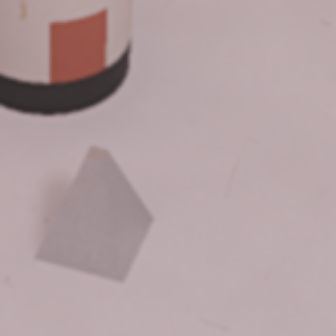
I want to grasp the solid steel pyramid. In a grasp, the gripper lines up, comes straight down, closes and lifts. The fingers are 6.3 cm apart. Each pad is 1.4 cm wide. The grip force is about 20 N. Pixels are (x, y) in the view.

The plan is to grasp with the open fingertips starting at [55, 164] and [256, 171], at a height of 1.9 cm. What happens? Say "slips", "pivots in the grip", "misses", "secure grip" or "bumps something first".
slips
